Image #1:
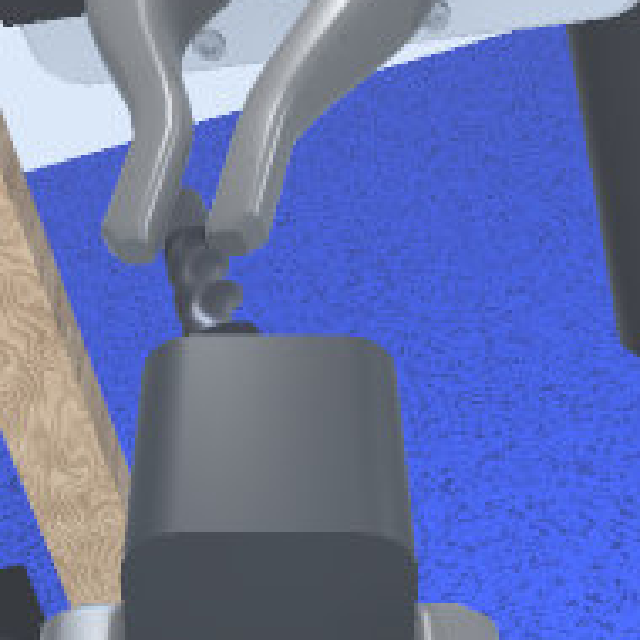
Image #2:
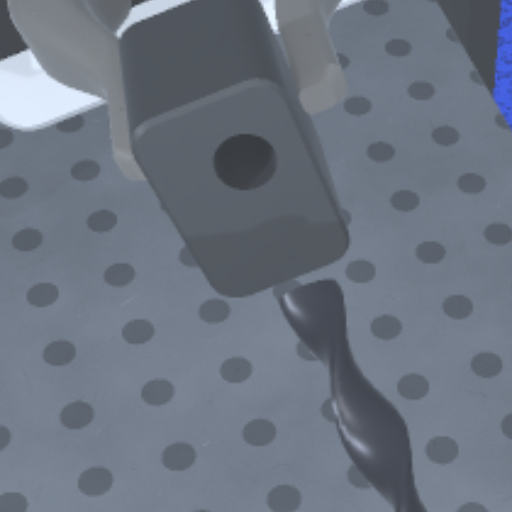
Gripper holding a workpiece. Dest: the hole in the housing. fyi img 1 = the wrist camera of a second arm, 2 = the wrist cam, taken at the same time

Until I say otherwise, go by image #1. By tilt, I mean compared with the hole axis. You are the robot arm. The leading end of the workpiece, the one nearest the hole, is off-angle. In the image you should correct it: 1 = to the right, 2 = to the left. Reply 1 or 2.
2

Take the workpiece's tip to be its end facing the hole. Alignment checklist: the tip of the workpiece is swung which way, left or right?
right

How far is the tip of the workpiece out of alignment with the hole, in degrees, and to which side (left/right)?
5 degrees, right

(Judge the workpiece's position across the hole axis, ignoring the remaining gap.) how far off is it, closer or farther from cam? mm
farther, 5.1 mm

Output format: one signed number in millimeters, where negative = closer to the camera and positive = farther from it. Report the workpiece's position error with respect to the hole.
5.1

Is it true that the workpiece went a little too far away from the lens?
Yes

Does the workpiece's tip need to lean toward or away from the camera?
It needs to lean away from the camera.

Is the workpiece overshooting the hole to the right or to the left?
left

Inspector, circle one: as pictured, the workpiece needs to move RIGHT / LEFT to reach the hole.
Right

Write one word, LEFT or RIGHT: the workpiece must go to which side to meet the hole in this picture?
RIGHT
